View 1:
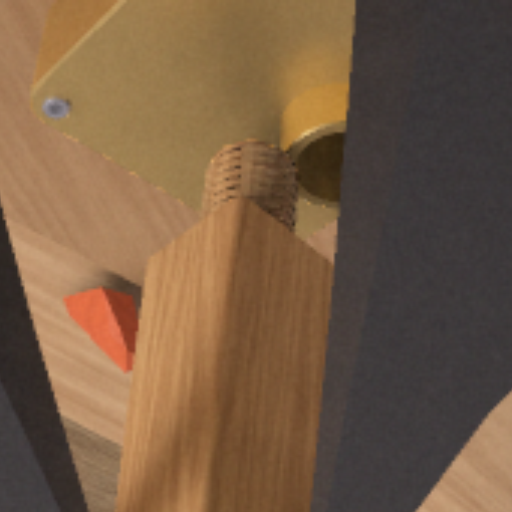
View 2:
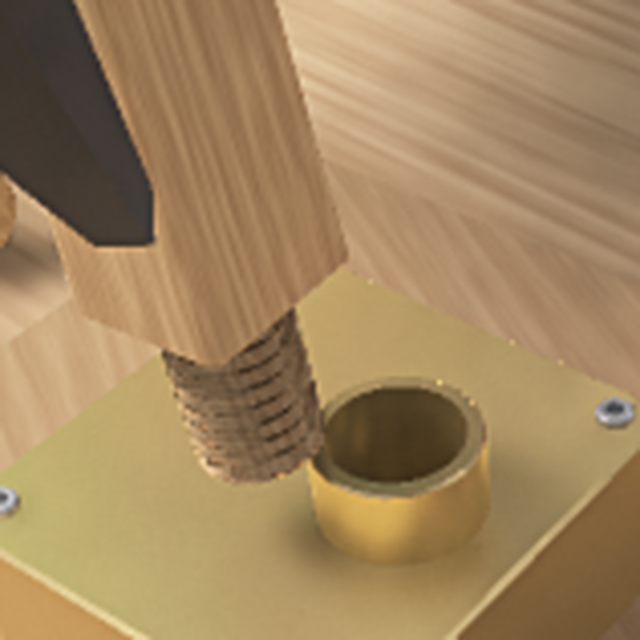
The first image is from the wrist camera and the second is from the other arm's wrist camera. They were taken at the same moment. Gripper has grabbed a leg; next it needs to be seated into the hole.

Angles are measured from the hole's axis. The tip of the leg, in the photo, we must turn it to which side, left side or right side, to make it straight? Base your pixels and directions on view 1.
left
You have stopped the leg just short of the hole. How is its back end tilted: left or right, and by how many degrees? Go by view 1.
Left, 5.4°
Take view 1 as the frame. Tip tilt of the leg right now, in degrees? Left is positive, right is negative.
-5.4°
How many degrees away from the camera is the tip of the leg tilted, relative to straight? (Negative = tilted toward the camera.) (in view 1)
2.3°
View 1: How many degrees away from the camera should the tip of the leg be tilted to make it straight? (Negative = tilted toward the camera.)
-2.3°
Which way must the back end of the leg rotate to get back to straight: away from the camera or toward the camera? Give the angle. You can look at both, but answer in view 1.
Away from the camera, 2.3°
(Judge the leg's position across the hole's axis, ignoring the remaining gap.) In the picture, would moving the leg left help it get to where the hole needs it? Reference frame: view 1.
No
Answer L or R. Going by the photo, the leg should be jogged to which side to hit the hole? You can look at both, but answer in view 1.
R
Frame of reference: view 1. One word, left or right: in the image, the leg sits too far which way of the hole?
left
